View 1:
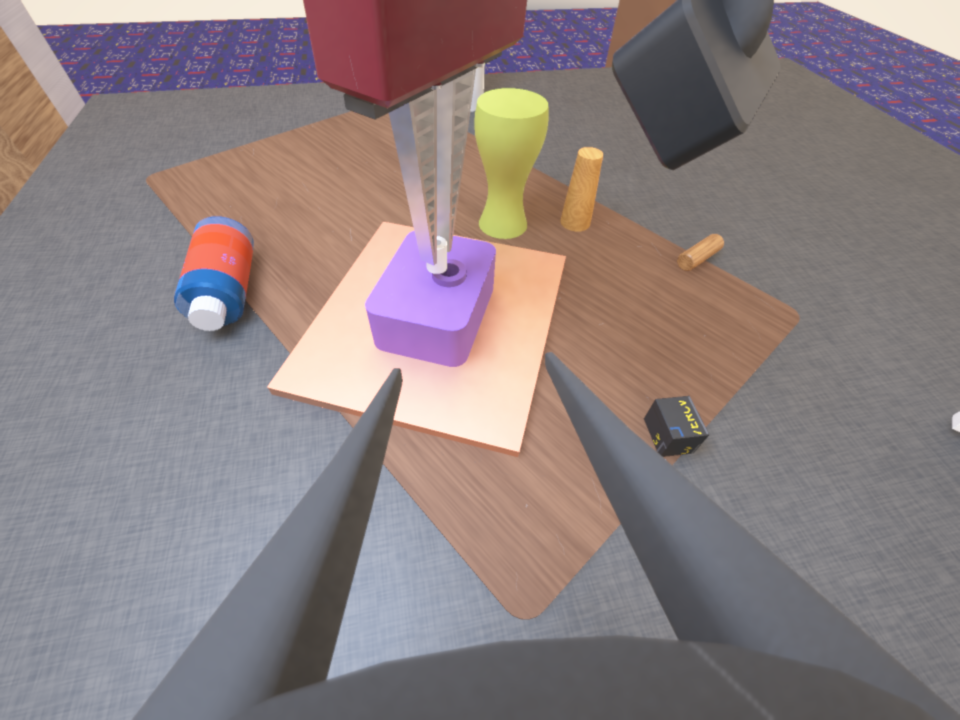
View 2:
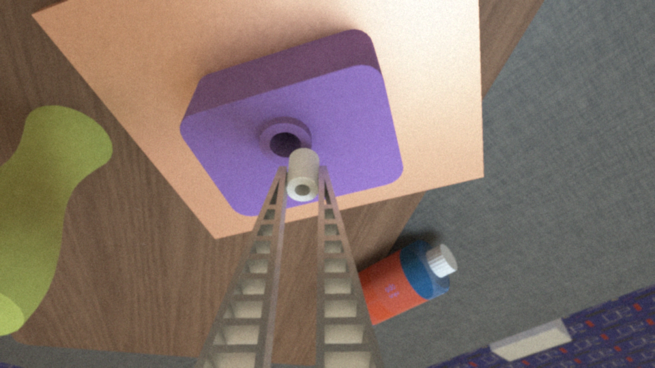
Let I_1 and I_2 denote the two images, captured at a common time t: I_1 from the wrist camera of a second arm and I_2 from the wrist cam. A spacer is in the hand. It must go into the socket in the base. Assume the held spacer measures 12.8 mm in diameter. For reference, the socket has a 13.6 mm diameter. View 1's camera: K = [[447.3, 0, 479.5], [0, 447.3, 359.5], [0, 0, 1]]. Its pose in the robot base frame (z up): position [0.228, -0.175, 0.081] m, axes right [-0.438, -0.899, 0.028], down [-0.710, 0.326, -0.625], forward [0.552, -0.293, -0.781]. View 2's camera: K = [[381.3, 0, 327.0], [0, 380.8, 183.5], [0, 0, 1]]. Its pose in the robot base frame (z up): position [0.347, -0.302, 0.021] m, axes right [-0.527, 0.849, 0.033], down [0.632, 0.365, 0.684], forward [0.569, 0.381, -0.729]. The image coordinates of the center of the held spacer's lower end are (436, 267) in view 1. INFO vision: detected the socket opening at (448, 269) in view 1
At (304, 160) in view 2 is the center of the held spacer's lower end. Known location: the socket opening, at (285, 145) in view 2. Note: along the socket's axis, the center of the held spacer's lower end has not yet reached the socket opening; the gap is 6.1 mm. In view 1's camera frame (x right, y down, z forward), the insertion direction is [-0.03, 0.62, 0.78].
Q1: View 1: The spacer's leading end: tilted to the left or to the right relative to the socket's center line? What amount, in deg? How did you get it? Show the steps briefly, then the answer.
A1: Leading end at (436, 267)
10 mm back along its center line: (436, 254)
If it were straight, that would be at (436, 254)
The difference has a component of 0.6 px to the right
At about 1.62 px/mm, that's 0.6 / 1.62 = 0.4 mm
Its tail end leans asin(0.4 / 10) = 2° that way, so its leading end points to the left
Answer: Left, 2 degrees
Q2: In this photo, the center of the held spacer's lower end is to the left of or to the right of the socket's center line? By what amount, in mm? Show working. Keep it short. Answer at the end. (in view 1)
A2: Leading end at (436, 267), socket at (448, 269)
Gap along the axis ≈ 6.1 mm
Pushed straight in, it lands at (437, 274)
Its miss has a component of 11.9 px to the left
Scale that way ≈ 1.54 px/mm
Offset = 11.9 / 1.54 = 7.7 mm
Answer: Left, 7.7 mm
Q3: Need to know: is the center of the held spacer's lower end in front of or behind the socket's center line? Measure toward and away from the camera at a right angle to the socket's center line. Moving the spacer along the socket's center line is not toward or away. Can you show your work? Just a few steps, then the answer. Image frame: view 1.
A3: View 1: leading end at (436, 267), socket at (448, 269)
View 2: leading end at (304, 160), socket at (285, 145)
Let g be the gap along the axis, d the offset away from view 1's camera, and s the offset to the right in view 1
s ≈ -7.7 mm
In view 1 it looks 1.9 mm out along the axis: 0.77 g + 0.64 d + 0.01 s = 1.9
In view 2 it looks 8.4 mm across the axis (right is positive): -0.71 d - 0.7 s = 8.4
Solving: g = 6.1 mm, d = -4.2 mm
Answer: In front
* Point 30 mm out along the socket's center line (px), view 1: (447, 230)
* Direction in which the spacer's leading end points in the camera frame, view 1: [-0.06, 0.63, 0.77]
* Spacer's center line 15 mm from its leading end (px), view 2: (302, 183)
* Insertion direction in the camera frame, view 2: [-0.03, -0.68, 0.73]
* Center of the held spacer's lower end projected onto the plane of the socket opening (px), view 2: (304, 151)
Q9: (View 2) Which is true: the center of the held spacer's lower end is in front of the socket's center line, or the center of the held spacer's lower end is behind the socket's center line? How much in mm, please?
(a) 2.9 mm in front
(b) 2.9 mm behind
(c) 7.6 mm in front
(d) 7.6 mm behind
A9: b
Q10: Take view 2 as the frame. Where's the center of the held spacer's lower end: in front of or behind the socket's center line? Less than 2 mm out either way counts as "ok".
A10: Behind
